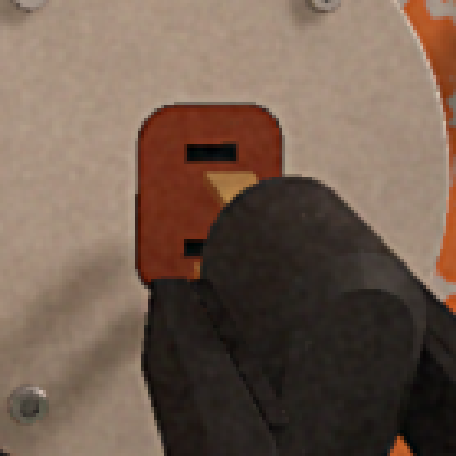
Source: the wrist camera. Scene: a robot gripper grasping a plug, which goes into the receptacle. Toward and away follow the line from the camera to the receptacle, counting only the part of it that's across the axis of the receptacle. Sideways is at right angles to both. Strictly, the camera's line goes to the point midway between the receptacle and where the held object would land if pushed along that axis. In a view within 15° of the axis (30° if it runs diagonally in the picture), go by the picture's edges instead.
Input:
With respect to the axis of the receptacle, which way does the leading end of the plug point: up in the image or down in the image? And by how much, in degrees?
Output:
Up, 12°
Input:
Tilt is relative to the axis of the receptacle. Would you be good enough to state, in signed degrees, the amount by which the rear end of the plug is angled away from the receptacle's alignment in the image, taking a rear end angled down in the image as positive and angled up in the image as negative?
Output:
+12°
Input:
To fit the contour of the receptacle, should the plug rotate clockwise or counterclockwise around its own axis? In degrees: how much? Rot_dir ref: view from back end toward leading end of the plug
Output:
Counterclockwise, 1°
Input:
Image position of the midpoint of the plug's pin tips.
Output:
(221, 223)
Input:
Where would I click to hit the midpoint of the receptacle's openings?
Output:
(210, 200)
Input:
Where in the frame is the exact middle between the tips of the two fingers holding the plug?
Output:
(279, 319)
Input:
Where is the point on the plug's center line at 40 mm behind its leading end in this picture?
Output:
(333, 390)
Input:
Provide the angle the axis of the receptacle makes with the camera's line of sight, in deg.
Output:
20°
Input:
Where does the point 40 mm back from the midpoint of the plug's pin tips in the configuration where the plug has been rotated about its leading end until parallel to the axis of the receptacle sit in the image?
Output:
(351, 297)
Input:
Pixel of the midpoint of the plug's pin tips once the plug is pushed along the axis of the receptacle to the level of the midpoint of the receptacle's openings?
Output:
(206, 215)
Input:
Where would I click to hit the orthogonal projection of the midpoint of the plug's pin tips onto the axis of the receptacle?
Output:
(224, 208)
